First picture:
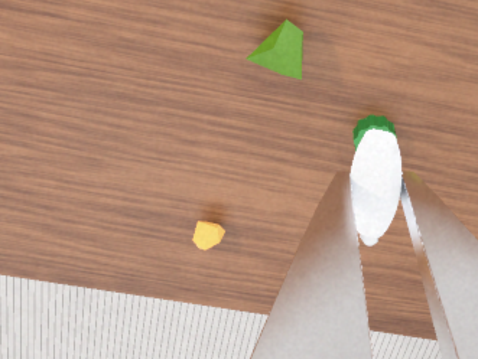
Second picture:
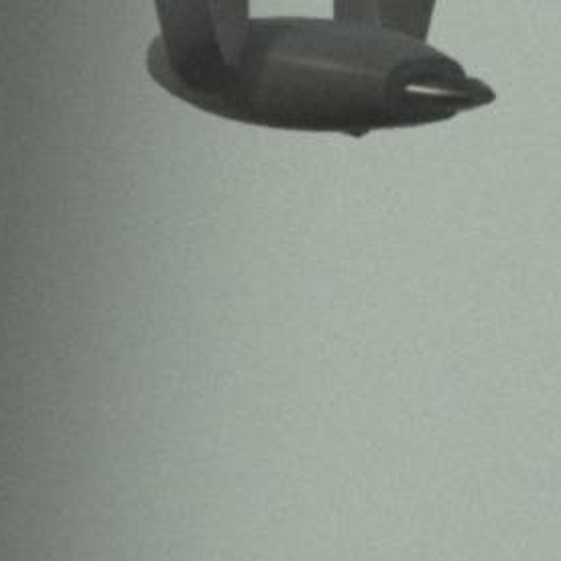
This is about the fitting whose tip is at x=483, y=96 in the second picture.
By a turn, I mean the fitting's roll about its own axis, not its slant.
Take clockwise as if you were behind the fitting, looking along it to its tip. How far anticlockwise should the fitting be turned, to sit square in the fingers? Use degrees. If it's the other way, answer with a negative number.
+17

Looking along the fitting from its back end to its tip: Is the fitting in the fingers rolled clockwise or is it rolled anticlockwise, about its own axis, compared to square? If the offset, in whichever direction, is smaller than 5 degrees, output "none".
clockwise

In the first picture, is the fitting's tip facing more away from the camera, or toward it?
away
